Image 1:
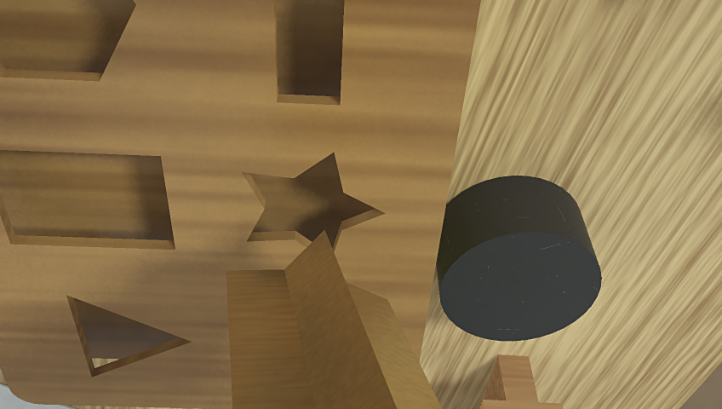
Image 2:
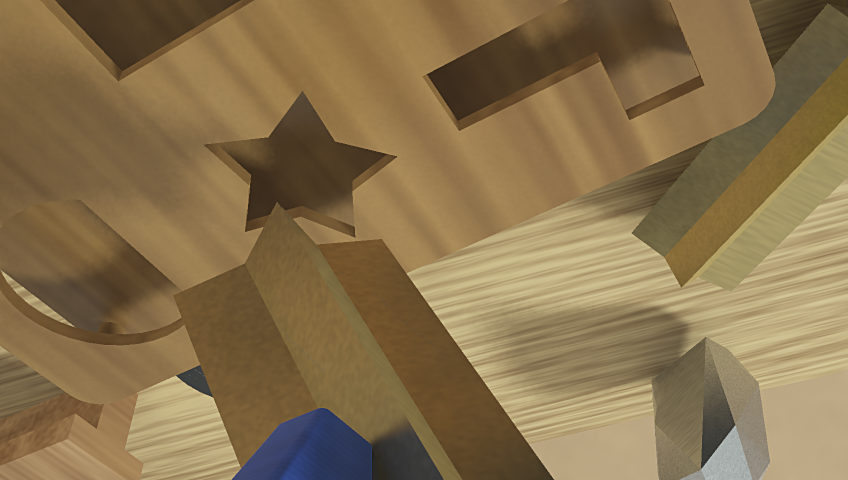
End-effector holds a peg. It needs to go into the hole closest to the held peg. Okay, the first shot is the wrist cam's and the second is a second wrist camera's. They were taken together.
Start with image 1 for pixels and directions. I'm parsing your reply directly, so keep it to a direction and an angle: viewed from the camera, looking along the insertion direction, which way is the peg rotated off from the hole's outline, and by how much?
counterclockwise 3°

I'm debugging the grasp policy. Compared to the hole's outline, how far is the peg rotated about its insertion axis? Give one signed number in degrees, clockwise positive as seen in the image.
-3°

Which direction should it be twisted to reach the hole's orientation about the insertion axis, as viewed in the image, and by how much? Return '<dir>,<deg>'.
clockwise,3

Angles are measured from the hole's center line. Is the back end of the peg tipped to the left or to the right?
right

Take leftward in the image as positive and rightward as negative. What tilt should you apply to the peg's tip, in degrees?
-8°

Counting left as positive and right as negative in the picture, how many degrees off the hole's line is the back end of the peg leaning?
-8°

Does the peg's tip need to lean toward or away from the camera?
It needs to lean toward the camera.

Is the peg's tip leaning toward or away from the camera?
It's leaning away from the camera.

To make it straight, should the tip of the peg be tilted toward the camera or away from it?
The tip should be tilted 23° toward the camera.

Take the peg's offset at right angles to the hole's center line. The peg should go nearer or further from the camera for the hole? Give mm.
Nearer, 1 mm.
